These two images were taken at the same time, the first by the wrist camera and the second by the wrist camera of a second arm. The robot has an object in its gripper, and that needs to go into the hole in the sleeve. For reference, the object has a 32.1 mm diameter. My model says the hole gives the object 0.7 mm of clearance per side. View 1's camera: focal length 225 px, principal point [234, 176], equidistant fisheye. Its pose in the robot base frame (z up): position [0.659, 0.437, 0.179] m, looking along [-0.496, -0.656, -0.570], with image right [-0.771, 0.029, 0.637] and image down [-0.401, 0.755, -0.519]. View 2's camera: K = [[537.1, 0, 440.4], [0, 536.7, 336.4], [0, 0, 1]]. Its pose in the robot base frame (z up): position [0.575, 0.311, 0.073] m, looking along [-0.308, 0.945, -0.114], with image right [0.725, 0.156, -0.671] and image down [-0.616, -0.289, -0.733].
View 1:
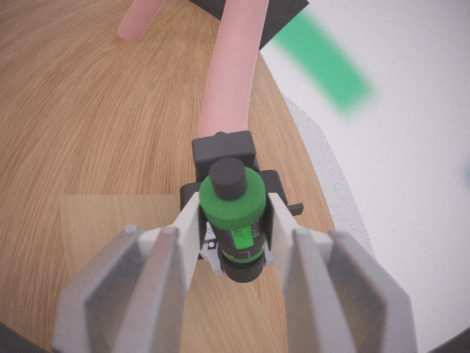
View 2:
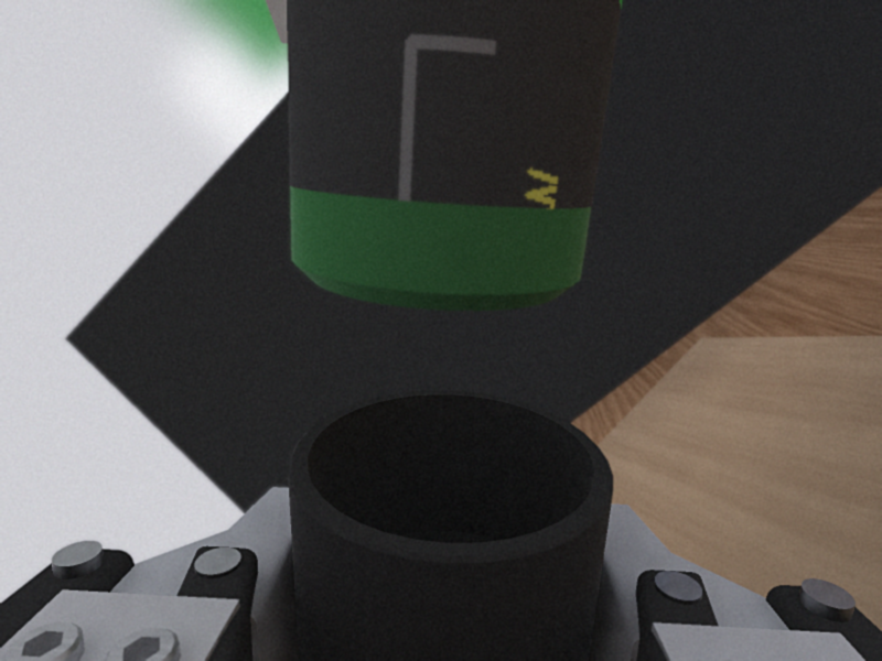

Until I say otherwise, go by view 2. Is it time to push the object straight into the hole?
No. Move the object 0.0024 m right and 0.0035 m closer to the camera. Then slide it straight in.
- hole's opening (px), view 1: [240, 249]
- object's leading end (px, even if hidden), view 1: [243, 242]
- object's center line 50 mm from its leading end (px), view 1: [234, 203]
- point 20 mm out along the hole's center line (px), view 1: [238, 238]
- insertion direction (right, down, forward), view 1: [0.09, 0.65, 0.75]
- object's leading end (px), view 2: [436, 278]
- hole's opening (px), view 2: [450, 450]
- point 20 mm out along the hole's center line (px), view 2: [457, 287]
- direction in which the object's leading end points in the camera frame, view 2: [-0.07, 0.95, 0.30]
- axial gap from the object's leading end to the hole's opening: 0.0202 m
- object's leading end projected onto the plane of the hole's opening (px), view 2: [431, 435]
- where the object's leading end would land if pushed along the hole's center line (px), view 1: [244, 252]

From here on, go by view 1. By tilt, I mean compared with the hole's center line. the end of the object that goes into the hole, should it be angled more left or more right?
left

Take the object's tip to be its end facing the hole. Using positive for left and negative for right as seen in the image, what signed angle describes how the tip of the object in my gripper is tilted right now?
-2.0°
